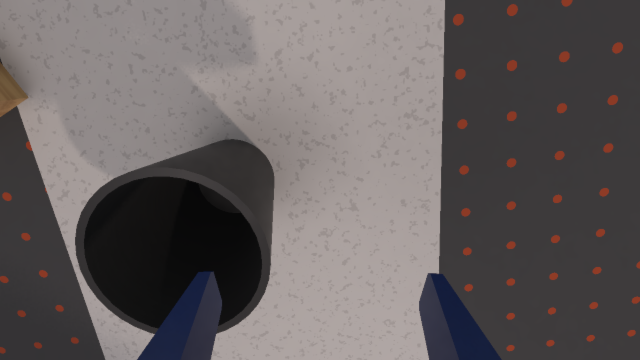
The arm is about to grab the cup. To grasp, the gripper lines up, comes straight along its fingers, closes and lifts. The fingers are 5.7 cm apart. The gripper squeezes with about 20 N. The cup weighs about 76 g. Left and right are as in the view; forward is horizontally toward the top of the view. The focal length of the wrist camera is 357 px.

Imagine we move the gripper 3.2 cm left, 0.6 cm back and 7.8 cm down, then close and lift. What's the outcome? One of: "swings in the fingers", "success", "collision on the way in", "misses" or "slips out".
success

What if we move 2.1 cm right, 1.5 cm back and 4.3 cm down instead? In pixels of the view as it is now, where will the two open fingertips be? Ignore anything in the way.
[303, 253] and [443, 254]
